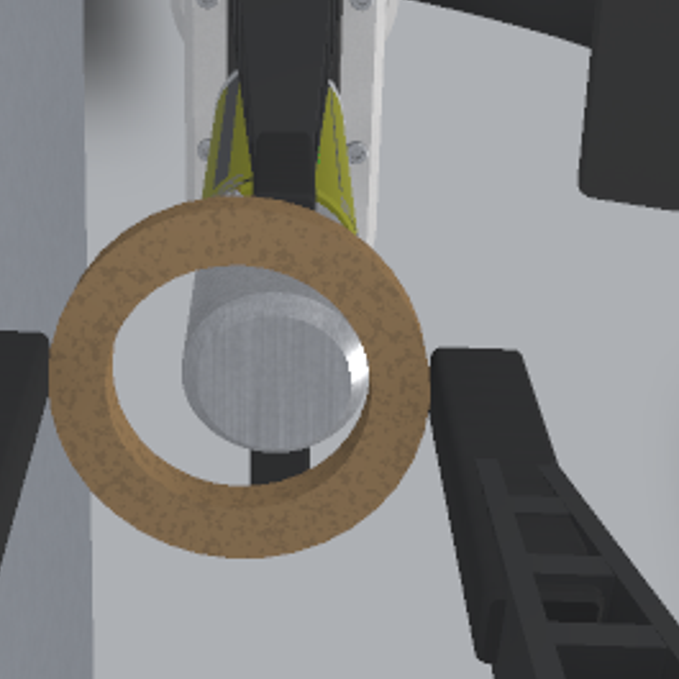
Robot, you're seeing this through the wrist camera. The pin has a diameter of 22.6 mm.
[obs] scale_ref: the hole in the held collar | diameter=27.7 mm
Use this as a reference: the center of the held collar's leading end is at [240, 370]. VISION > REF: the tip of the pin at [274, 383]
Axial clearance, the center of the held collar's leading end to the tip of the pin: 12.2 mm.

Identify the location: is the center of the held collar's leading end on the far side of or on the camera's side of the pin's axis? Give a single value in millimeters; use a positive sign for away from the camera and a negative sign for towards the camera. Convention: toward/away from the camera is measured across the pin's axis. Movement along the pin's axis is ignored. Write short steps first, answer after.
Leading end at [240, 370], pin at [274, 383]
Gap along the axis ≈ 12.2 mm
Pushed straight on, it lands at [244, 311]
Its miss has a component of 70.6 px towards the camera
Scale that way ≈ 7.34 px/mm
Offset = 70.6 / 7.34 = 9.6 mm
So: -9.6
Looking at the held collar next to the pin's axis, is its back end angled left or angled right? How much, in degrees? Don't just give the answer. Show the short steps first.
Leading end at [240, 370]
10 mm back along its center line: [233, 417]
If it were straight, that would be at [236, 427]
The difference has a component of 3.3 px left
At about 10.08 px/mm, that's 3.3 / 10.08 = 0.3 mm
Its back end leans asin(0.3 / 10) = 2° that way, so its leading end points right
So: 2 deg left
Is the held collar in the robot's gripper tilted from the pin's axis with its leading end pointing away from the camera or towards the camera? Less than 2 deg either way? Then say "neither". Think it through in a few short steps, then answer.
Leading end at [240, 370]
10 mm back along its center line: [233, 417]
If it were straight, that would be at [236, 427]
The difference has a component of 9.0 px towards the camera
At about 8.54 px/mm, that's 9.0 / 8.54 = 1.1 mm
Its back end leans asin(1.1 / 10) = 6° that way, so its leading end points away from the camera
So: away
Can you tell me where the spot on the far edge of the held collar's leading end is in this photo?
[234, 534]
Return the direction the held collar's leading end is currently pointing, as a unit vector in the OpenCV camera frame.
[0.04, -0.23, 0.97]
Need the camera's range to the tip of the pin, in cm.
14.7 cm
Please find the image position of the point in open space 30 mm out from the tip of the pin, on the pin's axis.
[271, 562]
